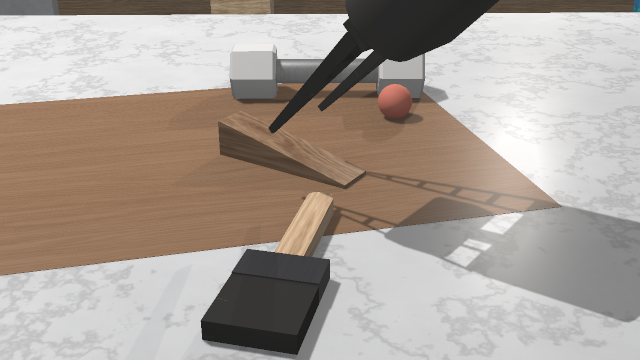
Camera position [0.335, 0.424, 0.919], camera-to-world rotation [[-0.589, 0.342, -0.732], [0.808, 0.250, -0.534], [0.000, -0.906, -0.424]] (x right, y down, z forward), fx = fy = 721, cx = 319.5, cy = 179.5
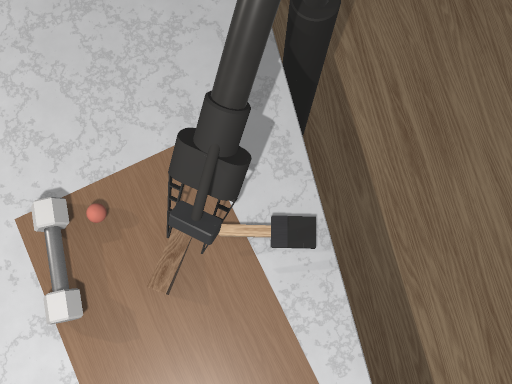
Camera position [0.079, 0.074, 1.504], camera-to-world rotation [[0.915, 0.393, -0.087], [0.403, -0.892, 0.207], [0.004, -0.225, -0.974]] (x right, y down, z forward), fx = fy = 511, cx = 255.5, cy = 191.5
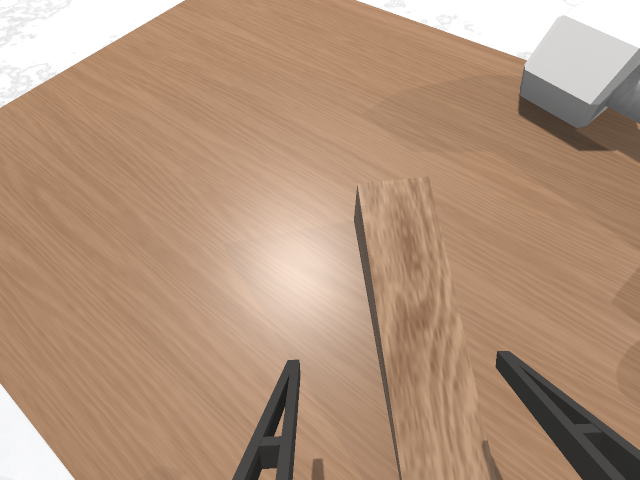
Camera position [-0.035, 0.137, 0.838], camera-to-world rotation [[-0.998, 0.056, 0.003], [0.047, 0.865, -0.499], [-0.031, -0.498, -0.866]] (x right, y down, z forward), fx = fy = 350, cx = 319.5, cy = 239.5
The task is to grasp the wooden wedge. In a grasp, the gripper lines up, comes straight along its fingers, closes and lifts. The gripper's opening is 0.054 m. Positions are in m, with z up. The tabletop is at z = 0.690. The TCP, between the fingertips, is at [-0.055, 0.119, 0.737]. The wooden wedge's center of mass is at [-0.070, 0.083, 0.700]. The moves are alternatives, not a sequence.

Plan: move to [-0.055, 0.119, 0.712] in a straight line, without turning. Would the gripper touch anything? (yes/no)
no

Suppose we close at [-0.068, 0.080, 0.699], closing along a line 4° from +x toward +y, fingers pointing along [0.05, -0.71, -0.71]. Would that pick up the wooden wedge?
Yes.

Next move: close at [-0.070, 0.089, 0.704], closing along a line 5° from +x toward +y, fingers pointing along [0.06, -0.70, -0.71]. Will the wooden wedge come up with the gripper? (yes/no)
yes

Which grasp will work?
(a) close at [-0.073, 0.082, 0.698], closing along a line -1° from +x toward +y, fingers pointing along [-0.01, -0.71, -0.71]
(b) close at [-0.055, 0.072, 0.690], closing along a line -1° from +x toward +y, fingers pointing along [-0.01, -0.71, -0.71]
(a)

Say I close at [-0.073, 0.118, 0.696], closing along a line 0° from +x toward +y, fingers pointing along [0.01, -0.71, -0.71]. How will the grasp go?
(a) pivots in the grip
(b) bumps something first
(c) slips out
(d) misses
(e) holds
e

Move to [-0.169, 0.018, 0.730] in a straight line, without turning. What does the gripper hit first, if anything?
Nothing

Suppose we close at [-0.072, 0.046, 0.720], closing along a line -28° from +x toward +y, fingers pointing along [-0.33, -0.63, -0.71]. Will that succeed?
No

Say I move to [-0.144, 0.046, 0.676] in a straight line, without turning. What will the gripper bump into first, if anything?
The wooden wedge

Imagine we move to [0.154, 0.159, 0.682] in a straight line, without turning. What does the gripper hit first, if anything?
The table

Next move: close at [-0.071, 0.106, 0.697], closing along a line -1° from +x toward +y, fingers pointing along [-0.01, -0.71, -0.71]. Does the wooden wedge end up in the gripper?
Yes

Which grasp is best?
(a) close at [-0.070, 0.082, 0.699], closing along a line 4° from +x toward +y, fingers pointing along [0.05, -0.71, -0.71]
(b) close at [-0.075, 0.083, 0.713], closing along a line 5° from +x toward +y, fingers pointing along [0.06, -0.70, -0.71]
(a)

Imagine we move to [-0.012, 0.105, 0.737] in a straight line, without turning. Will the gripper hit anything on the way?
No.
